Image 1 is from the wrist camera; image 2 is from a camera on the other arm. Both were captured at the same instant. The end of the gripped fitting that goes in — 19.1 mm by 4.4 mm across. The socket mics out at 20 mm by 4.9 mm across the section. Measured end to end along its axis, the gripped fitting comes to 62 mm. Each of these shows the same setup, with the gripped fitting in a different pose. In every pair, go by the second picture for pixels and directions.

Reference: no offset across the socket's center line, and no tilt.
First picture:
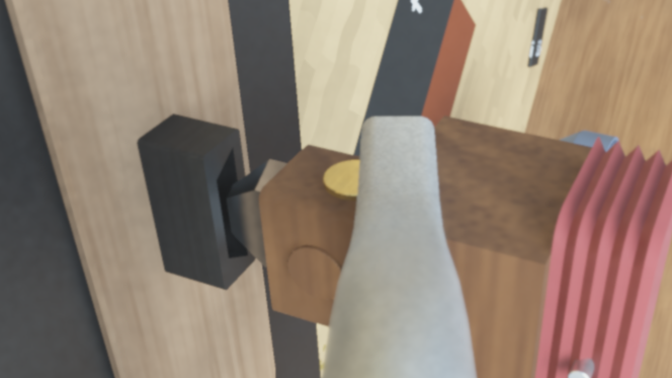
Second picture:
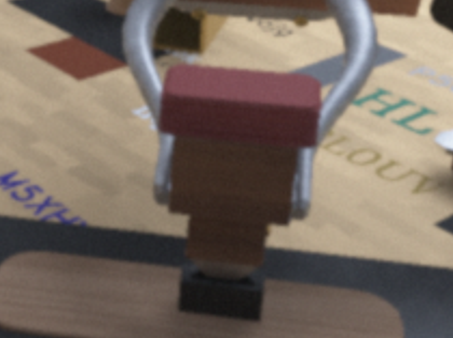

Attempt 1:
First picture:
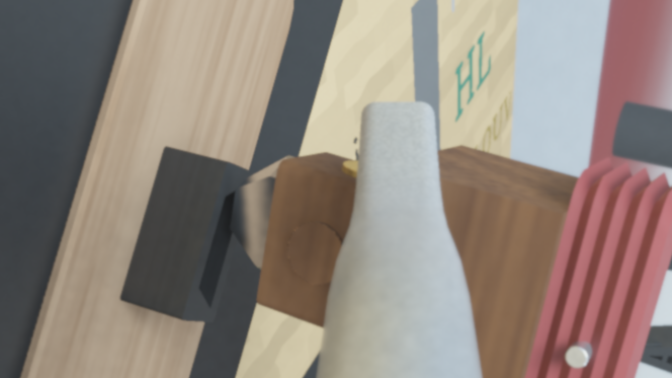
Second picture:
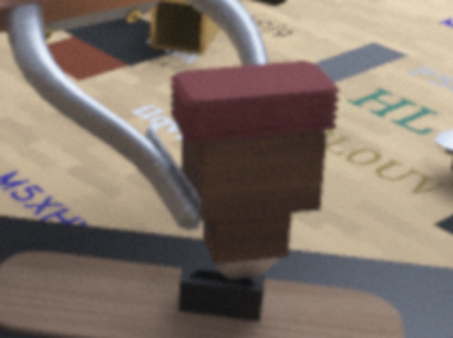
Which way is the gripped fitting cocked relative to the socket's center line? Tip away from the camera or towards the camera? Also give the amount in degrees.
towards, 1°
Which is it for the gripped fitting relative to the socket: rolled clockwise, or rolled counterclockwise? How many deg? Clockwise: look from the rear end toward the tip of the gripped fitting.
counterclockwise, 19°
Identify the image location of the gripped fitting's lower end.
(243, 275)
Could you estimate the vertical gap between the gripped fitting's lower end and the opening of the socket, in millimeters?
1.1 mm

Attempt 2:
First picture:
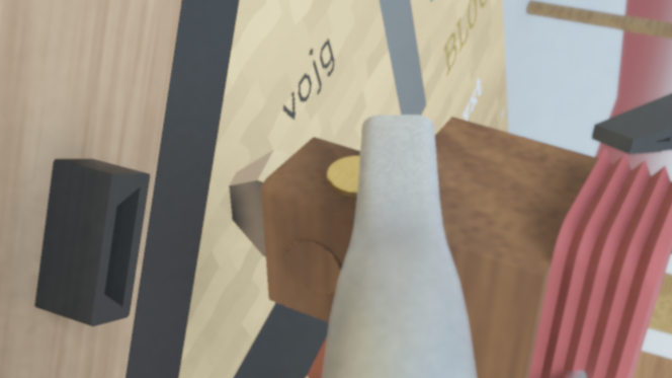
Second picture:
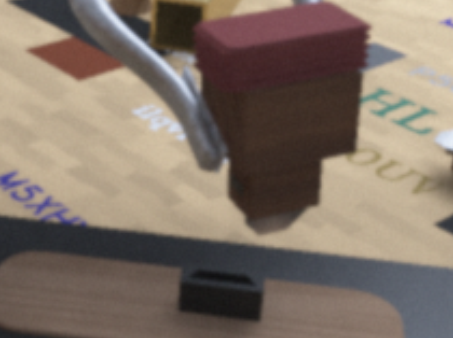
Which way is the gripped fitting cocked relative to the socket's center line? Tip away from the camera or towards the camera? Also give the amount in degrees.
0°
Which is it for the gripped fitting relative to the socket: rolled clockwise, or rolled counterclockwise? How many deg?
counterclockwise, 29°
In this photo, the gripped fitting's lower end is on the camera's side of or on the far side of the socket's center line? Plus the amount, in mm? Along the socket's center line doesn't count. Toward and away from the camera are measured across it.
camera's side, 0.3 mm
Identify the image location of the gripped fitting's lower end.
(271, 230)
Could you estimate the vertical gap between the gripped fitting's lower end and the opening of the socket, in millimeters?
18.2 mm
